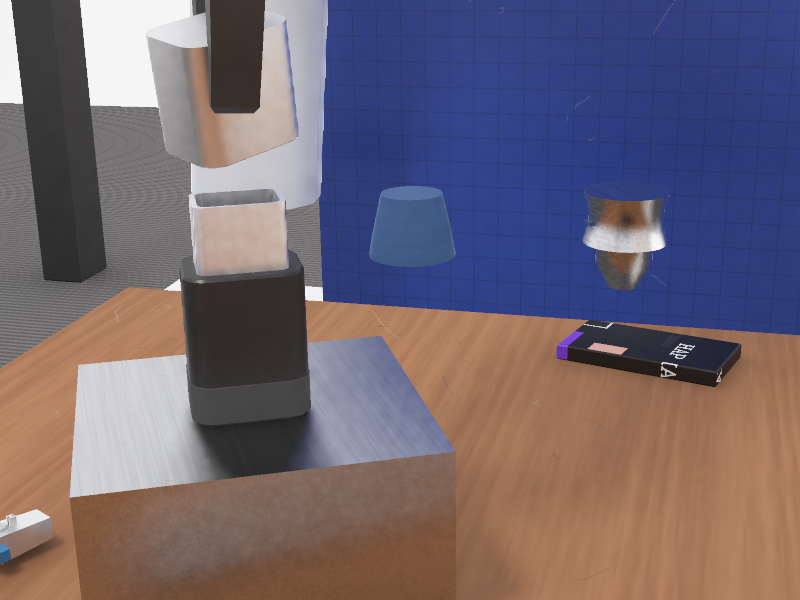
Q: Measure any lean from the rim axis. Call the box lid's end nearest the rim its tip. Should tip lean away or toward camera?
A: toward

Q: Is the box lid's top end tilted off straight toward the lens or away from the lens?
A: Toward the lens, 11 degrees.

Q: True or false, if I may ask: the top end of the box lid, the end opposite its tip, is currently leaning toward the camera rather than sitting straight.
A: True

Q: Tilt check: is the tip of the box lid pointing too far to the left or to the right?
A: right

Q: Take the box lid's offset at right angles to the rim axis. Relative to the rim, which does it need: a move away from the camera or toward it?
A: toward

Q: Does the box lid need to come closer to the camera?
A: Yes.

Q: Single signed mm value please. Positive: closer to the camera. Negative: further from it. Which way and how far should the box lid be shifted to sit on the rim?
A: 3

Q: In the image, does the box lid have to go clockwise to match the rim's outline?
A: Yes.

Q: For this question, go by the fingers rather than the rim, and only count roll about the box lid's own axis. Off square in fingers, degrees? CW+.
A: -28°

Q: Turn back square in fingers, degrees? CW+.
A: +28°

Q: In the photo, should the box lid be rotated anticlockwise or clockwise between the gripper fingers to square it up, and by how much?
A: It should be rotated 28° clockwise between the fingers.
